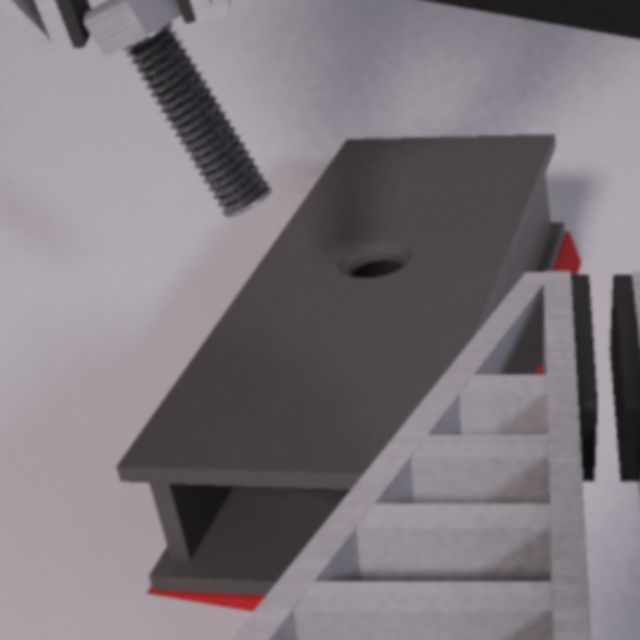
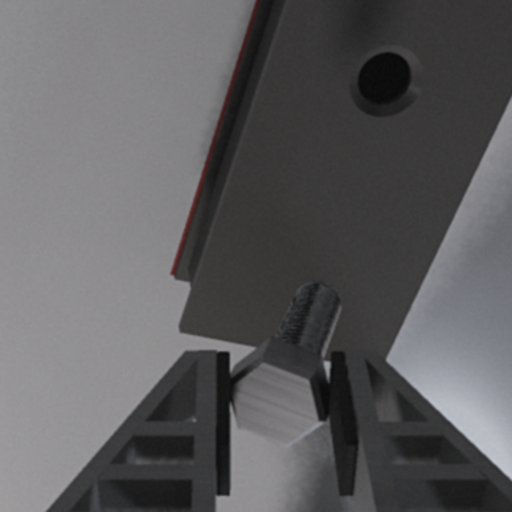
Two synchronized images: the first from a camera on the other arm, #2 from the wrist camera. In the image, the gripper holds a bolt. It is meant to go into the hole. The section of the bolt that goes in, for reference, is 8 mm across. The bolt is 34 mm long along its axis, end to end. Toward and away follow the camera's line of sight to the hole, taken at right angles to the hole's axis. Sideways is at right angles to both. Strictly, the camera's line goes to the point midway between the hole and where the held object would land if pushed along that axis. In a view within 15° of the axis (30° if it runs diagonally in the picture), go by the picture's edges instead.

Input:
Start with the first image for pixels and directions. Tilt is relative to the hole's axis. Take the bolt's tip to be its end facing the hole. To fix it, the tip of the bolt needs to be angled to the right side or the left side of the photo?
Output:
It needs to be angled to the left side.
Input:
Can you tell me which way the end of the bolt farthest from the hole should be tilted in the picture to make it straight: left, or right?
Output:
Right
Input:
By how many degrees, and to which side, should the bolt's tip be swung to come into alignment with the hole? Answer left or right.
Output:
19 degrees, left
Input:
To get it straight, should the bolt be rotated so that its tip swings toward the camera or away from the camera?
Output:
Away from the camera
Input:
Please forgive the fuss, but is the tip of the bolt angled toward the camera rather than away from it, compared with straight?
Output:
Yes
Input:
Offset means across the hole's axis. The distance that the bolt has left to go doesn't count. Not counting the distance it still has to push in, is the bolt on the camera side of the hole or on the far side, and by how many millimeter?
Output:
On the camera side, 25 mm.
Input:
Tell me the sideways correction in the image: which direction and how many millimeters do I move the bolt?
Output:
Right, 17 mm
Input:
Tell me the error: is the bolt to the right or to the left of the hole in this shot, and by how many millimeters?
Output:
To the left, 17 millimeters
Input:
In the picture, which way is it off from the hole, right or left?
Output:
left
